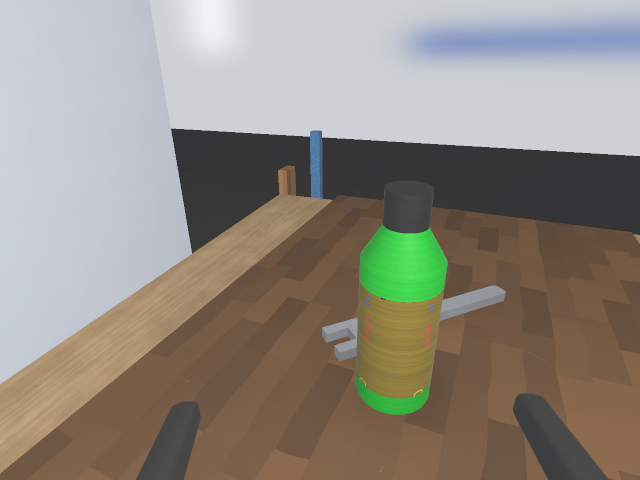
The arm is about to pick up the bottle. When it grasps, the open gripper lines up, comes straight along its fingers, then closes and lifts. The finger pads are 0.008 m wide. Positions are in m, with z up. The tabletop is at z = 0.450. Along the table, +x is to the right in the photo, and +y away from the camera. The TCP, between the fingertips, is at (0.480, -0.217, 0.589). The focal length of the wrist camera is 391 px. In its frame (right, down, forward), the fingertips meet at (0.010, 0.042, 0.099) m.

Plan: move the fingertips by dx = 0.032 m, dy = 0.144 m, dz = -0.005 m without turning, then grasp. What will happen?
It's held firmly, and lifts cleanly.
